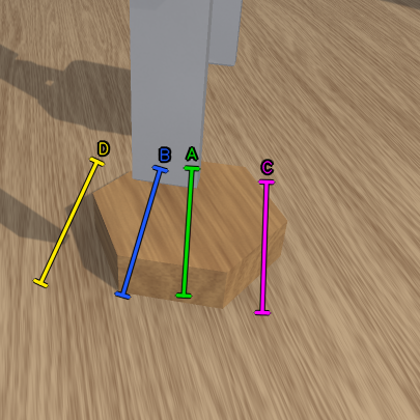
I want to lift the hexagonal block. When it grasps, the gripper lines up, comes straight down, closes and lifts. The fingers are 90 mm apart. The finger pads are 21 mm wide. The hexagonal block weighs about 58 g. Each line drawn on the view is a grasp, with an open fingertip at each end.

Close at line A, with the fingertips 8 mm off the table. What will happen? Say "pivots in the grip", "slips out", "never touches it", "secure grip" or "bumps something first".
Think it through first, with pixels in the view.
Open fingertips: (183, 295) and (191, 168)
Way in: clear.
The fingers overlap it by 12 mm from their tips.
Width at the pads: 76 mm
Once gripped, the pads press on it about 5° from head-on.
Weight: about 58 g
Center of mass: (187, 224), 1 mm horizontally from the middle of where it's gripped
The pads can hold that.
Answer: secure grip
